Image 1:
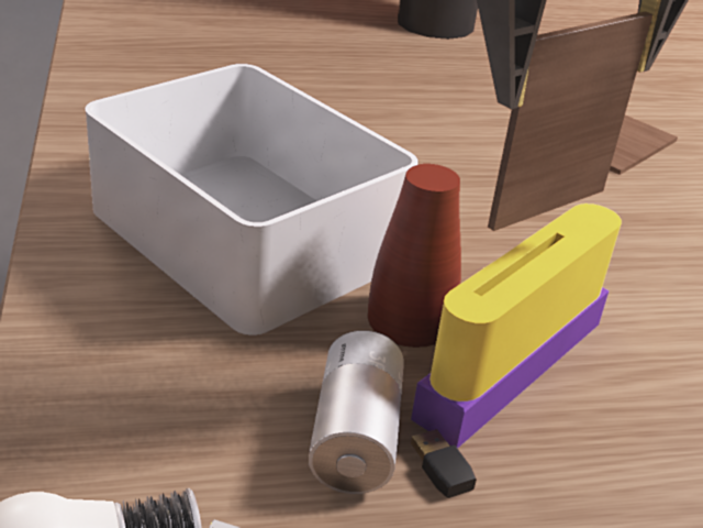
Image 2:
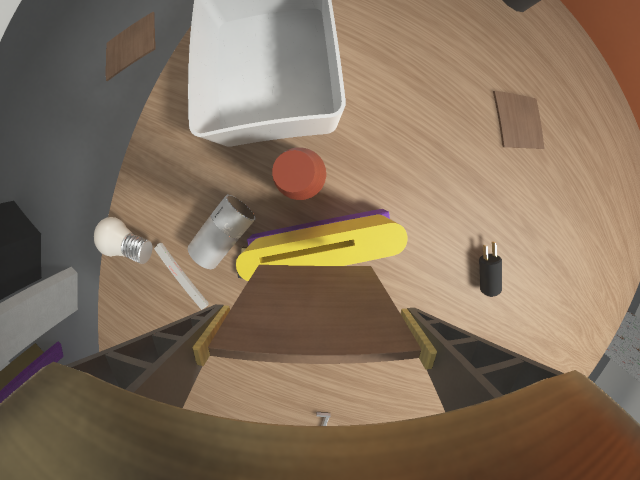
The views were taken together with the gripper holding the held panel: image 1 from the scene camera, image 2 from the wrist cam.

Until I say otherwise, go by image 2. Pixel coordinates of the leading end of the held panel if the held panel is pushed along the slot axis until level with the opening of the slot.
[315, 255]
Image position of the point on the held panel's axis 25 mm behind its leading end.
[315, 286]
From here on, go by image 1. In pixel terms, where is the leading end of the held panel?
[547, 208]
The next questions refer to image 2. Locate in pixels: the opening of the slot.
[306, 251]
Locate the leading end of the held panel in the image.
[315, 268]
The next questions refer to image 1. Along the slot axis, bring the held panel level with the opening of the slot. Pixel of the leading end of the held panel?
[534, 261]
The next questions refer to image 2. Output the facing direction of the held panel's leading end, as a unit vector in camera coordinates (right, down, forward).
[-0.02, -0.24, 0.97]
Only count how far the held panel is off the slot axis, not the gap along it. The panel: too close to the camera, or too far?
Too far
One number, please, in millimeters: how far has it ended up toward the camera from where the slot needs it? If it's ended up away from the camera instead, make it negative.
-2 mm
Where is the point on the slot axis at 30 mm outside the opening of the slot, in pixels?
[304, 267]
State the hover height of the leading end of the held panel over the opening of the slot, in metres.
0.026
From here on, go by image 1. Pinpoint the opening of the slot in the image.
[521, 262]
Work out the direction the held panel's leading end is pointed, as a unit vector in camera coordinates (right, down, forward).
[-0.10, 0.82, 0.57]
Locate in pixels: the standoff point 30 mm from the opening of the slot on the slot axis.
[535, 201]
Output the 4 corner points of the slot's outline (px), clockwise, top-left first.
[472, 291], [556, 232], [564, 236], [481, 296]
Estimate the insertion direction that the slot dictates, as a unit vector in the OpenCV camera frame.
[-0.10, 0.82, 0.57]
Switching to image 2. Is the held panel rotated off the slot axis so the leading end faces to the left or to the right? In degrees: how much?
0.0 deg
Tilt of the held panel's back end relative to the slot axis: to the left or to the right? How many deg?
0.0 deg
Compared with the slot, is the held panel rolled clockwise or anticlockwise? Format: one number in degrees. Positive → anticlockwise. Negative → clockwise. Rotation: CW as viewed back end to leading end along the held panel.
-12.3
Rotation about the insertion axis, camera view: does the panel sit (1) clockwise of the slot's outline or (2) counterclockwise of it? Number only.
1
